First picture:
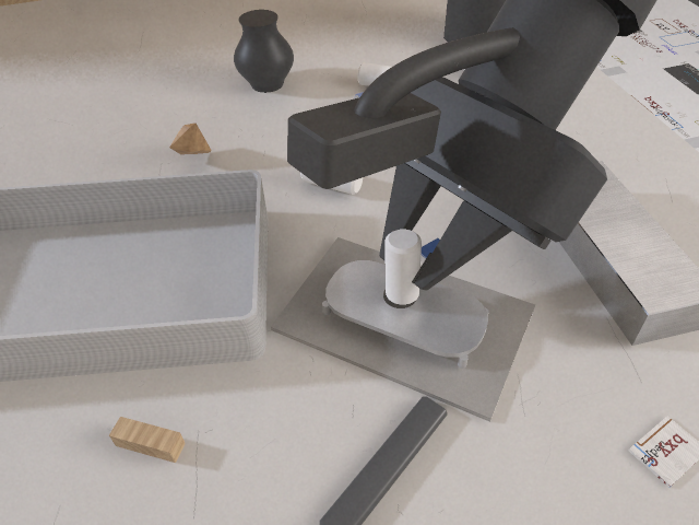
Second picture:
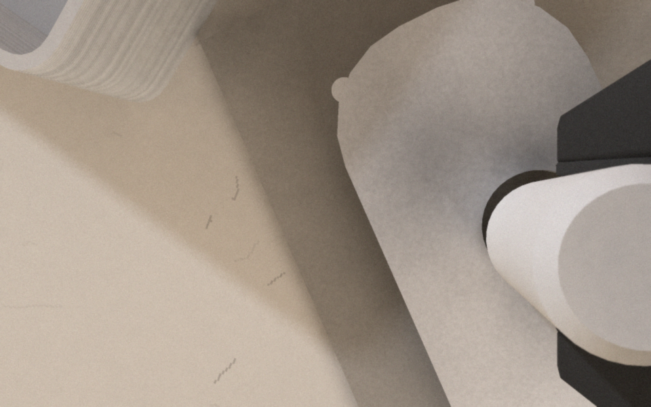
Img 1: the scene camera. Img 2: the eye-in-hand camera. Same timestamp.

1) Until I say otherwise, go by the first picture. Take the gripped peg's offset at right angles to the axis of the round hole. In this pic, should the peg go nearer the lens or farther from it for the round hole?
Farther

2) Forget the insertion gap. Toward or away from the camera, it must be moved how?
Away from the camera

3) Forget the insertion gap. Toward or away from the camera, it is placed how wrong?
Too much toward the camera

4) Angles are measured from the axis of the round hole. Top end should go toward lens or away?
toward

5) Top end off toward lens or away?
away

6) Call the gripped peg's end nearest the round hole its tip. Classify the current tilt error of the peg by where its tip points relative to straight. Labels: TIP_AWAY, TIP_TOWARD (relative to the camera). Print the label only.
TIP_TOWARD

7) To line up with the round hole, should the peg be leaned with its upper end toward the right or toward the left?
Its upper end should be leaned toward the right.

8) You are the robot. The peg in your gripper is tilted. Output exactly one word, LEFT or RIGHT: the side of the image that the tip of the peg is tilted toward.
RIGHT

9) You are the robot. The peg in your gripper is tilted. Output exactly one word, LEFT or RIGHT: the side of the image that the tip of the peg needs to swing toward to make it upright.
LEFT

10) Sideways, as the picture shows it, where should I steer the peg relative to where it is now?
Further left

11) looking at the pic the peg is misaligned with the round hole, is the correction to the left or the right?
to the left
